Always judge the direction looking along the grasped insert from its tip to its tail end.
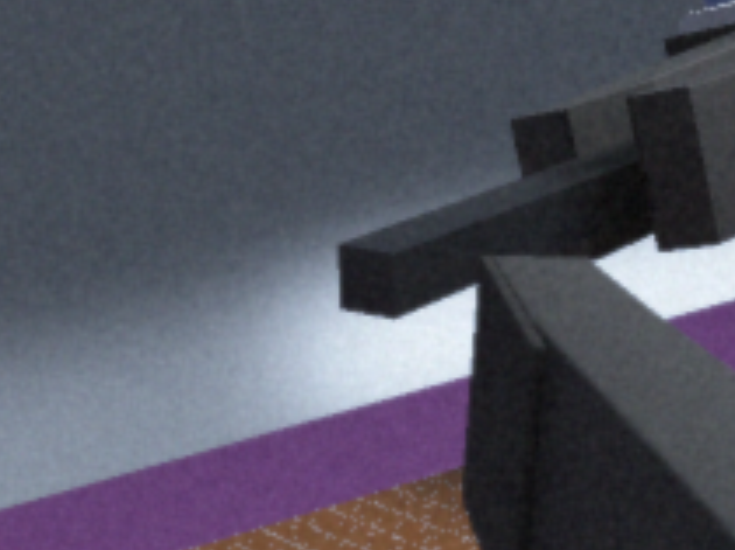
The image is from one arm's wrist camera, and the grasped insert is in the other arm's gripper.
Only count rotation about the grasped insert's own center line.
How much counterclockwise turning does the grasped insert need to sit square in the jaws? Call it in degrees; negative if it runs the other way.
15
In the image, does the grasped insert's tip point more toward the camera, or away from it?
Toward
